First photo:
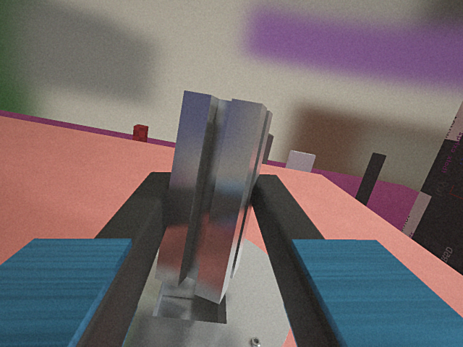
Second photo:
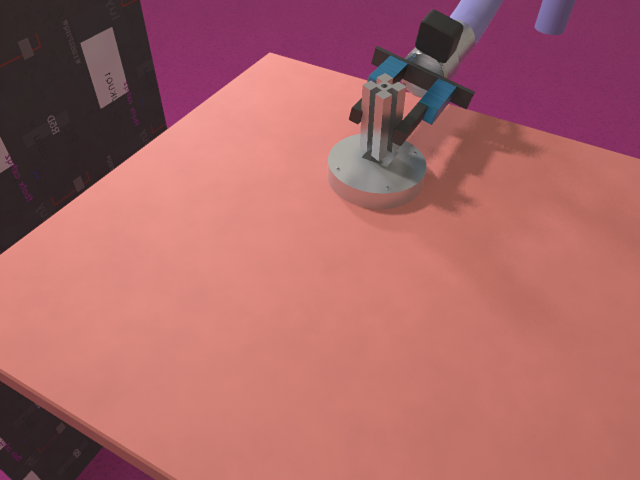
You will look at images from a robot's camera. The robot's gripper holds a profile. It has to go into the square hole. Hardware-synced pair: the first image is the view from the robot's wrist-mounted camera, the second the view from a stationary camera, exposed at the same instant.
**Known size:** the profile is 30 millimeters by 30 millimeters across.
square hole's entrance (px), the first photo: [193, 291]
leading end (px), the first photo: [200, 272]
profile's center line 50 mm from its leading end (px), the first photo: [220, 170]
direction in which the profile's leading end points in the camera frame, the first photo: [-0.20, 0.96, 0.18]
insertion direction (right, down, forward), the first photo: [-0.21, 0.93, 0.29]
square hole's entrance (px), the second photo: [380, 154]
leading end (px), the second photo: [379, 147]
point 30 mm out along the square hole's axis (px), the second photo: [383, 131]
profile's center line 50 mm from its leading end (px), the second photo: [382, 110]
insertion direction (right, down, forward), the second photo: [-0.03, 0.70, 0.72]
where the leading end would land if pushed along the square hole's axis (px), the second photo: [378, 155]
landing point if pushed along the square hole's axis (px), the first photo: [196, 289]
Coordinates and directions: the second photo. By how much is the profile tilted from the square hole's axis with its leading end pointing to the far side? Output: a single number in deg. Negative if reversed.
+6
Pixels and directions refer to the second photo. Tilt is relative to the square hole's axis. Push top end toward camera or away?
away
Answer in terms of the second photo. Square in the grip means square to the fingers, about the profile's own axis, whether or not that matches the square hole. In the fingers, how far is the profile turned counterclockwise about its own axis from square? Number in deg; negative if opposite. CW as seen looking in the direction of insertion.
-20
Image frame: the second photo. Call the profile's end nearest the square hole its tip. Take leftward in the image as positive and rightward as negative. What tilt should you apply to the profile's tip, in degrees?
2°
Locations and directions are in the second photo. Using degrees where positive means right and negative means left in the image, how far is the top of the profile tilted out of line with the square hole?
-2°
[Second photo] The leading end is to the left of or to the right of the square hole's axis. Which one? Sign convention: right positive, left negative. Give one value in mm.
-1.9
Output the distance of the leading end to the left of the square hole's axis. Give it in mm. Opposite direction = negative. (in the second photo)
+1.9
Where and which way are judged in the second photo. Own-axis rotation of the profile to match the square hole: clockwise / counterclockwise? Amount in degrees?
counterclockwise, 21°
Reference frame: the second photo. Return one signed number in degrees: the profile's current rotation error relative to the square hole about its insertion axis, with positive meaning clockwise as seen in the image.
21
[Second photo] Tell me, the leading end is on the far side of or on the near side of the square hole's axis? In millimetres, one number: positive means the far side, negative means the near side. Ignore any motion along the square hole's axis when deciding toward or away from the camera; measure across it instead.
-1.0
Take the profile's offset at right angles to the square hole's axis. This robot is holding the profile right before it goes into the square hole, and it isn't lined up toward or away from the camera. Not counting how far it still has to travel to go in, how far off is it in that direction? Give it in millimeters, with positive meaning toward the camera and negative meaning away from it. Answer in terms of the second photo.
+1.0 mm
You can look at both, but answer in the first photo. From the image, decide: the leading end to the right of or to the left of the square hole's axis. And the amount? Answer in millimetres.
right, 1.3 mm
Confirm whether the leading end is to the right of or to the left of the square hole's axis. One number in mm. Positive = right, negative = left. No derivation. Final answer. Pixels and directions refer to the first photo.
+1.3
